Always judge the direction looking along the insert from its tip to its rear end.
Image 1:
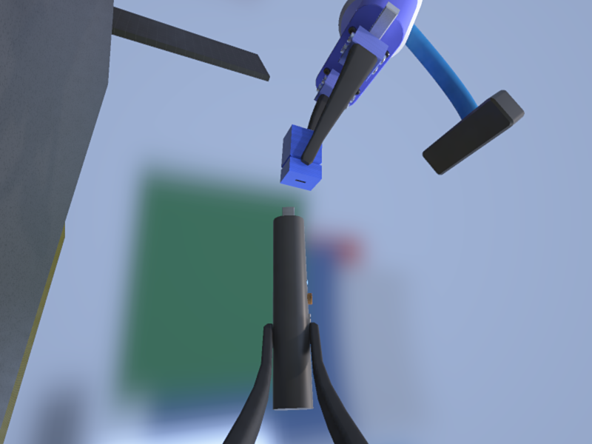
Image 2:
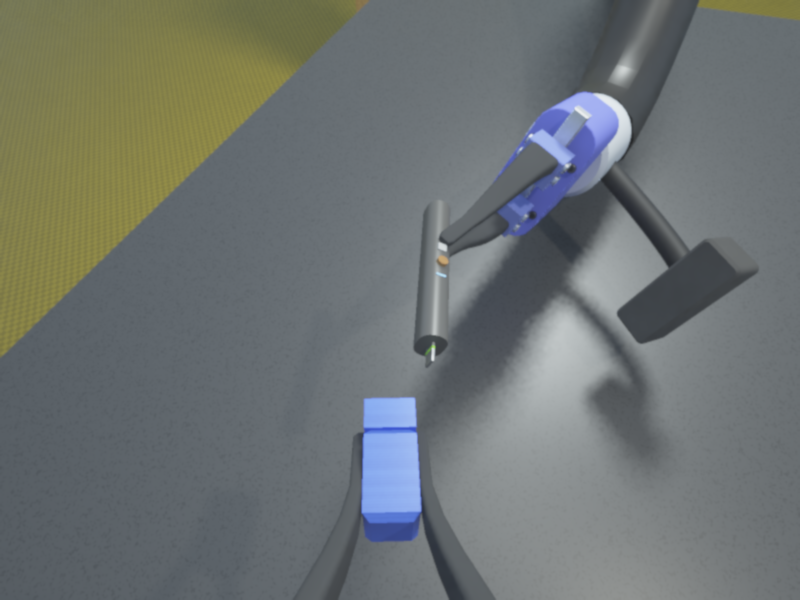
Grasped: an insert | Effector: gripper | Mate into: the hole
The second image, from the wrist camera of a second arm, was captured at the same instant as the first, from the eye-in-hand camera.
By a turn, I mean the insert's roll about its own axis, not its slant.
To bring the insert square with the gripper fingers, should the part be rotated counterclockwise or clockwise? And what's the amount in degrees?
0 degrees
